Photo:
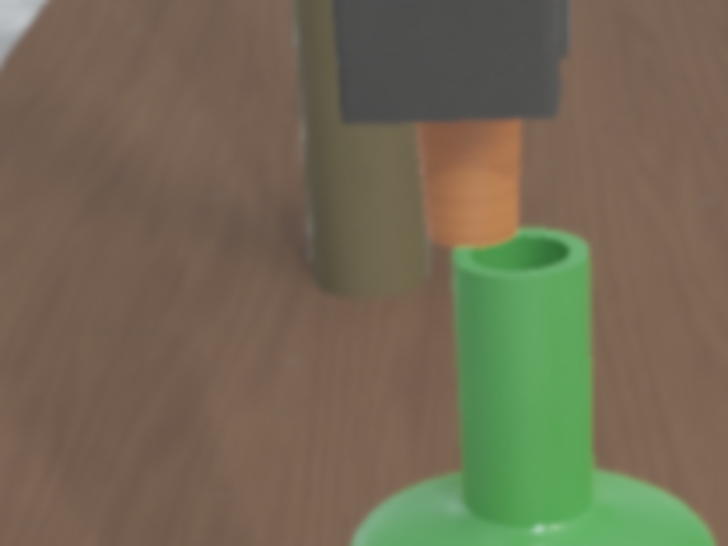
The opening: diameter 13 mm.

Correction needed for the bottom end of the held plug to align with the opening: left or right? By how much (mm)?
5.8 mm right
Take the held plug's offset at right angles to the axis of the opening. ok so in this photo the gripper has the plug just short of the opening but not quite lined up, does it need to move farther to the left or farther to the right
farther to the right
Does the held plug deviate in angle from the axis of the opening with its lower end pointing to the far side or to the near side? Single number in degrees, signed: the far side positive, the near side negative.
0.0
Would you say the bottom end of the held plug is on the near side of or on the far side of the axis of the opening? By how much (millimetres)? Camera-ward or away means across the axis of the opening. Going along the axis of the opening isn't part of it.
30.4 mm to the near side
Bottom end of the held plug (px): (472, 231)
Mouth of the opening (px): (520, 252)
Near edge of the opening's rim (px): (521, 270)
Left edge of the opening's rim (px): (470, 254)
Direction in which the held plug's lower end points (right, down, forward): [0.12, 0.91, 0.38]
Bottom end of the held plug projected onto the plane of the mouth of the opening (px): (476, 345)
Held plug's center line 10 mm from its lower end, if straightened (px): (468, 151)
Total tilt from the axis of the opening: 0.0°
